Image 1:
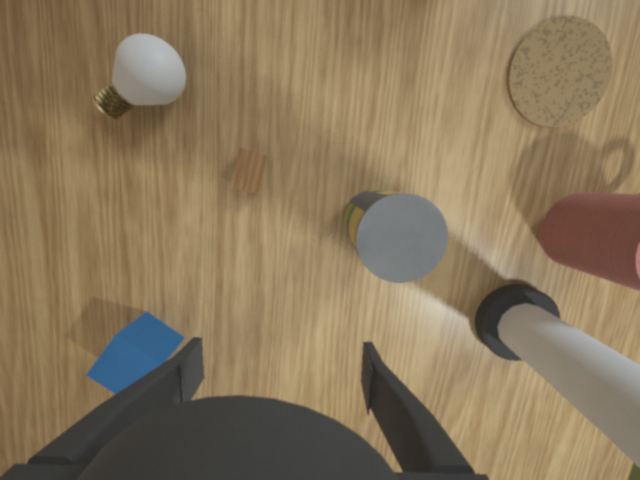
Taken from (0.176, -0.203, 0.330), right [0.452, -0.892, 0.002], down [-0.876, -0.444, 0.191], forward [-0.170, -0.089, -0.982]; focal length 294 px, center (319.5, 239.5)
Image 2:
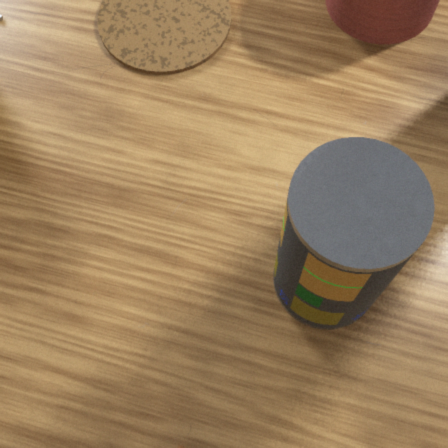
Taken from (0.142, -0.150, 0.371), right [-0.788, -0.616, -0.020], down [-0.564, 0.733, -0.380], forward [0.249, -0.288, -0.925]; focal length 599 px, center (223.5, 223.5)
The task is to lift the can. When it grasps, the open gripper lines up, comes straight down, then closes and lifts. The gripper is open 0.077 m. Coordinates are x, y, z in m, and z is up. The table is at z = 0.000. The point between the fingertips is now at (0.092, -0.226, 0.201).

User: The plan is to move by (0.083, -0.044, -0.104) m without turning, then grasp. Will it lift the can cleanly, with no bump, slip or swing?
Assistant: Yes.
